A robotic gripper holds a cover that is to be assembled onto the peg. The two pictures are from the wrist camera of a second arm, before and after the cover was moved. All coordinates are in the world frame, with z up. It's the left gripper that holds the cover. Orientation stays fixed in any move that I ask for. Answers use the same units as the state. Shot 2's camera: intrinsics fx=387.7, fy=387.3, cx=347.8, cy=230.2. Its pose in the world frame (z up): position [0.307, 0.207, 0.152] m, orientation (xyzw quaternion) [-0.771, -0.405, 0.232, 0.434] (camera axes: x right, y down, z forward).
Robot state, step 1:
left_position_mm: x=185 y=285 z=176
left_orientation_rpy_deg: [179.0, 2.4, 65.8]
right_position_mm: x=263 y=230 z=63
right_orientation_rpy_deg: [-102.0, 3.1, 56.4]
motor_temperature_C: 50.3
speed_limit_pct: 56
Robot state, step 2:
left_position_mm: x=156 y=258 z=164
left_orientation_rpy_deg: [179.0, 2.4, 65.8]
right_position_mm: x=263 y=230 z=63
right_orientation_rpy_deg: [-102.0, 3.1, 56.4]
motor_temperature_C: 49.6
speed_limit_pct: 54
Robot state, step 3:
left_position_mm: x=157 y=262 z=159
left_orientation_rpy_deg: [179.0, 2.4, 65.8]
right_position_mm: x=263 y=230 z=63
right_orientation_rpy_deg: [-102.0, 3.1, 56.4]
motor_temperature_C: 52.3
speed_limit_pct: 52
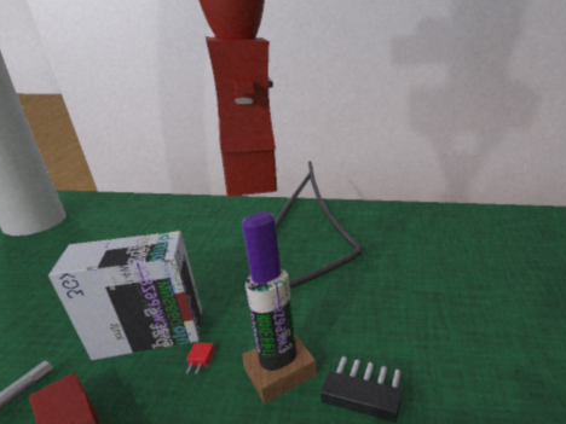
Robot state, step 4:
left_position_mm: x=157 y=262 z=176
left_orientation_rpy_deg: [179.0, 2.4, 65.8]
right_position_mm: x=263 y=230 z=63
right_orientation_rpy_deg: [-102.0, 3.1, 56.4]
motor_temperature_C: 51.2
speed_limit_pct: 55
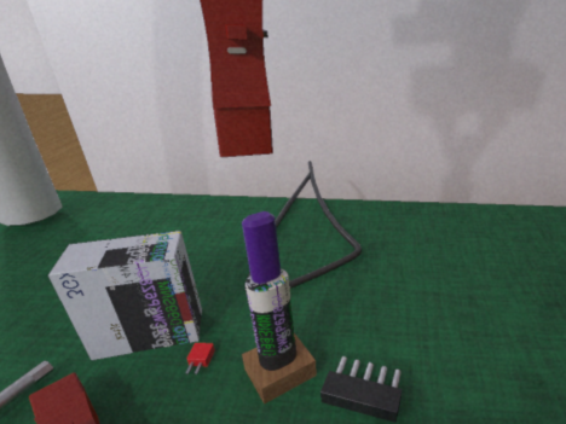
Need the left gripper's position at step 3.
x=157 y=262 z=159
